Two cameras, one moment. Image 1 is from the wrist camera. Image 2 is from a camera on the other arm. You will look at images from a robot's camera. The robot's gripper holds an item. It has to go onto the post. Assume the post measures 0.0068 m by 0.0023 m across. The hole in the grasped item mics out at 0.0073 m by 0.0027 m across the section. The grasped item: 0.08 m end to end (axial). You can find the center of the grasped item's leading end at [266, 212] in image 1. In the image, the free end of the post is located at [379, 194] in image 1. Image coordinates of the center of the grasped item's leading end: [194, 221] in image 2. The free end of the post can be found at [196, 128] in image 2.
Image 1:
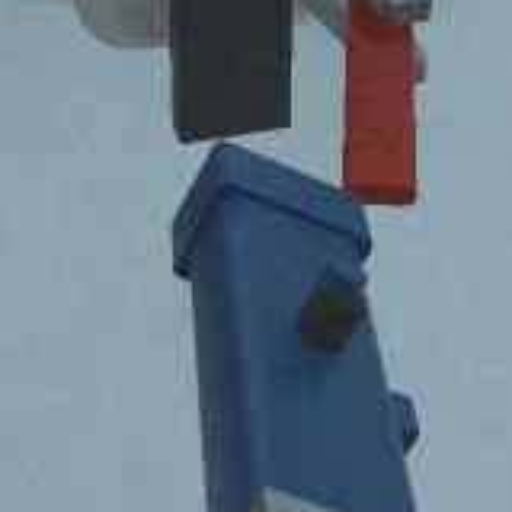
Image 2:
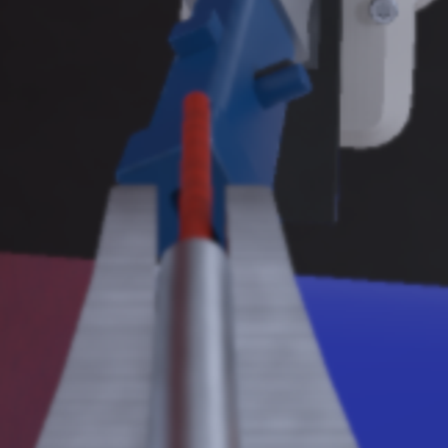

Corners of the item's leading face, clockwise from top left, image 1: [217, 135], [365, 197], [313, 285], [167, 227]
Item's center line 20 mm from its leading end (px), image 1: [284, 334]
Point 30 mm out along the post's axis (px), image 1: [379, 419]
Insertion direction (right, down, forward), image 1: [0.01, -0.60, 0.80]
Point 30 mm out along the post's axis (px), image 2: [197, 42]
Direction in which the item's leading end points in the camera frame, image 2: [-0.14, 0.27, -0.95]
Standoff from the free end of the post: 3.2 mm
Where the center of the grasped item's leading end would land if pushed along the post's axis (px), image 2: [194, 234]
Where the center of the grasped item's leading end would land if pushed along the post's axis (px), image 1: [268, 191]
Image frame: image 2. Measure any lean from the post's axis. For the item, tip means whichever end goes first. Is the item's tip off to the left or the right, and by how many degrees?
The left, 6.9°
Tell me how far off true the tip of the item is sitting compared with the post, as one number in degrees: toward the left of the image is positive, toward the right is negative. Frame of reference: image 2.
6.9°
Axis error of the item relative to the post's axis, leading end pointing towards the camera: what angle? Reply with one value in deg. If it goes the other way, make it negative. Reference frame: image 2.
-7.0
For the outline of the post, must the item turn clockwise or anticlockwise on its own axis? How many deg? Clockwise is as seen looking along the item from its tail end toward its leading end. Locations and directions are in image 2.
26.8° anticlockwise
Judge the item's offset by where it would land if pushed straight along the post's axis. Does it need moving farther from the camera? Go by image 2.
No.
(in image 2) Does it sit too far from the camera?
Yes.
